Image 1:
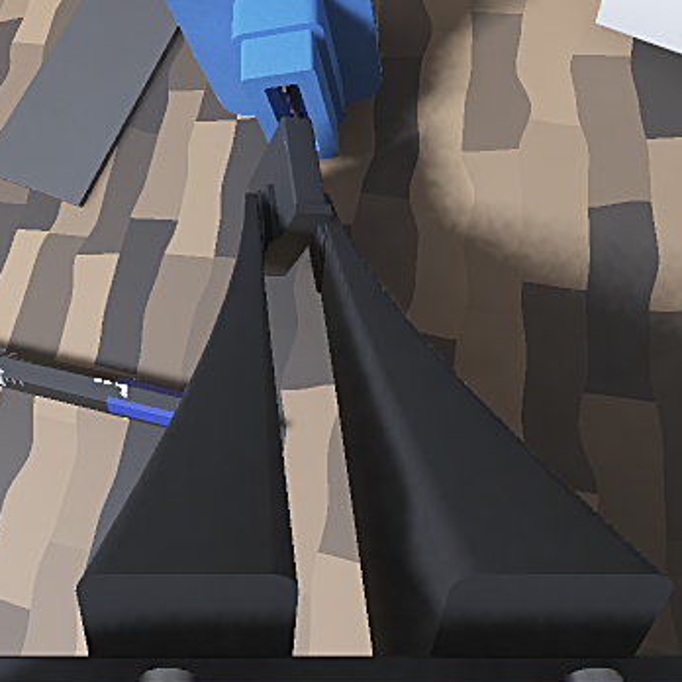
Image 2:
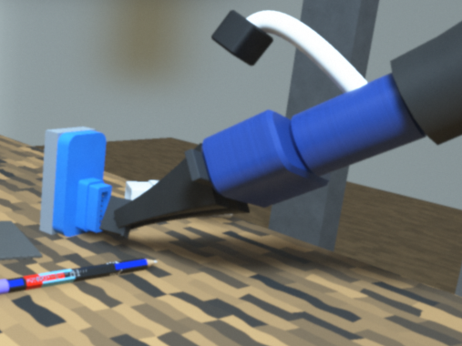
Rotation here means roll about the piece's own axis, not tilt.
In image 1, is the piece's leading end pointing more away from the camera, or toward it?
Away

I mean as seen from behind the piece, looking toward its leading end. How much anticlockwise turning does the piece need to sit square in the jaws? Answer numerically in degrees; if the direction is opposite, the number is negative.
+13.5

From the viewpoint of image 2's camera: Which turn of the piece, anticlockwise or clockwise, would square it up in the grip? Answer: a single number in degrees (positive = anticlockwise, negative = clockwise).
+13.5

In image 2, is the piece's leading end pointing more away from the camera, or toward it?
Away

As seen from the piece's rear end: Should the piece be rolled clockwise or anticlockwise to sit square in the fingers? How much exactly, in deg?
Anticlockwise, 13.5°
